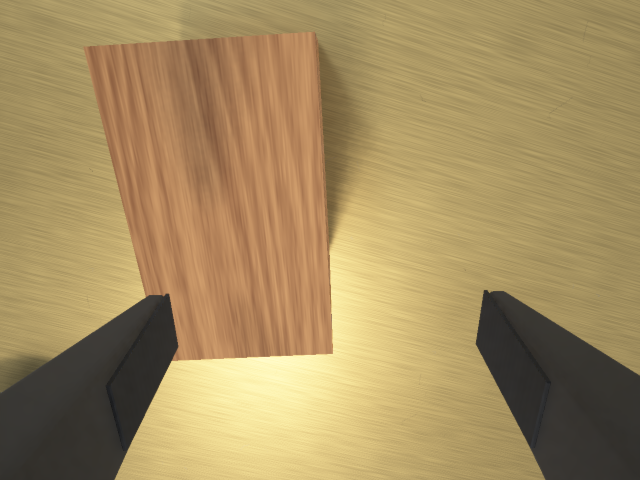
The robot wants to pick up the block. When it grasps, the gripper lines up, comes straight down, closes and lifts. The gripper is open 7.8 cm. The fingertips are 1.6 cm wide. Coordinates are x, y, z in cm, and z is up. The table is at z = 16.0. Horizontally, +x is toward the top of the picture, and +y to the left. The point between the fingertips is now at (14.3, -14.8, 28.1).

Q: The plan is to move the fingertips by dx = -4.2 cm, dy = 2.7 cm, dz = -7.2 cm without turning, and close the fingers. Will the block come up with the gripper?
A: Yes

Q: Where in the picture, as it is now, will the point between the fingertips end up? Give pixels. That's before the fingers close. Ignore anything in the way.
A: (264, 308)

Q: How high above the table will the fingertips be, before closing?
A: 4.9 cm
